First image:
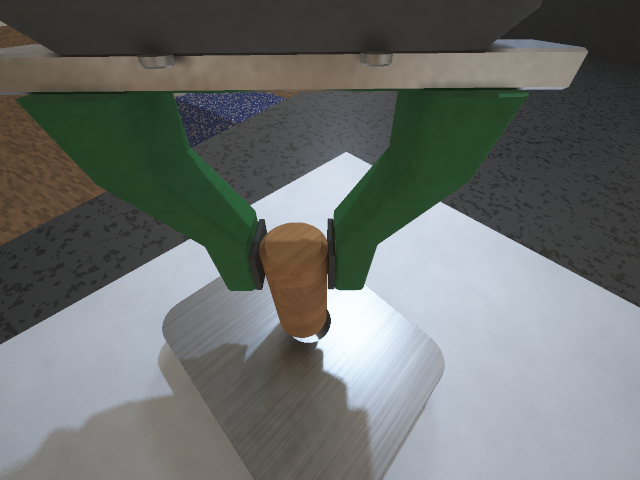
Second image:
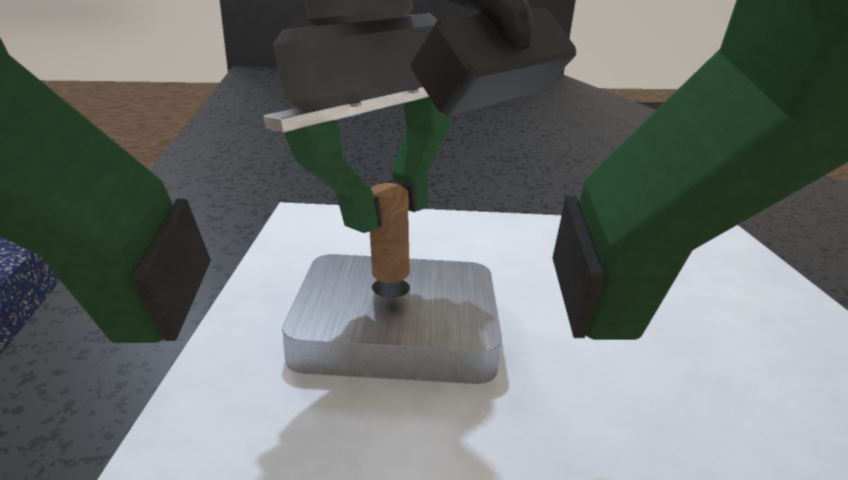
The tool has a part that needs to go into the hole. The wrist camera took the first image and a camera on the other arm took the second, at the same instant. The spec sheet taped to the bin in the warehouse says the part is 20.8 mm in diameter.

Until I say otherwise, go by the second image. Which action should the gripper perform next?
Tilt the part's upper end 3° right and 3° away from the camera, pivoting on its tip. Shift the part 4.0 mm away from the camera. Then push it straight in.
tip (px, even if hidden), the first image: [303, 316]
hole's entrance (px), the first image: [308, 319]
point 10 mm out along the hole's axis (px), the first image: [309, 310]
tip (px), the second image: [391, 274]
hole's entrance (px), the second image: [390, 287]
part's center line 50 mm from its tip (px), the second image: [387, 191]
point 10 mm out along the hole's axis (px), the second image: [391, 272]
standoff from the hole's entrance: 10.5 mm
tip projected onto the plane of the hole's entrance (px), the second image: [390, 291]
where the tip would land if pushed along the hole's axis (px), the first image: [302, 325]
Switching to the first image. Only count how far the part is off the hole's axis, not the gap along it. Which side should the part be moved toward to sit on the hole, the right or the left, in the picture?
right
